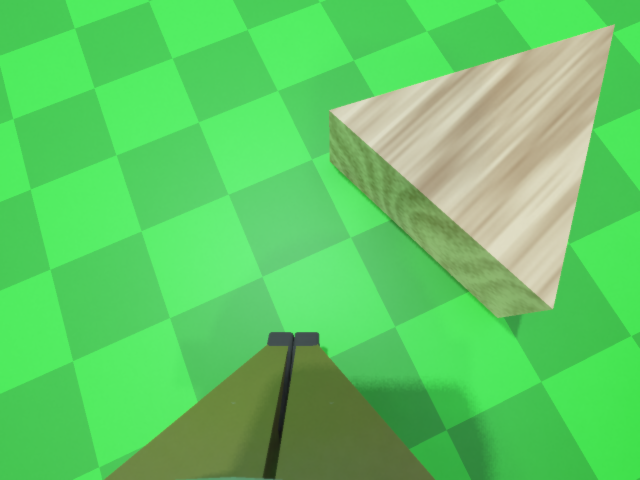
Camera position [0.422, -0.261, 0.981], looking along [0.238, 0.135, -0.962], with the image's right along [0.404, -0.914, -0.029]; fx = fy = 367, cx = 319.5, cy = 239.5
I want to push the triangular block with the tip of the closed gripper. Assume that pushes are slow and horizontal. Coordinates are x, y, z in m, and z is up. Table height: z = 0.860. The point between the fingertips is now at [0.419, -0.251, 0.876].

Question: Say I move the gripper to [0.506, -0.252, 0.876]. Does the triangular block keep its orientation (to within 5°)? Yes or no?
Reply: No
